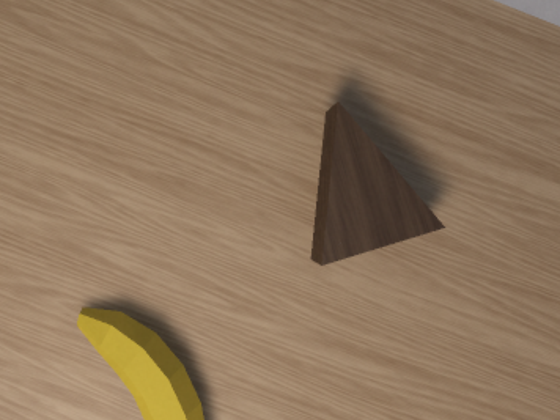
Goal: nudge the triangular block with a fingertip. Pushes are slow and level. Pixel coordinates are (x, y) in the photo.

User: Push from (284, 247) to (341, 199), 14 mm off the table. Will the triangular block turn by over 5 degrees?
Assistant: No
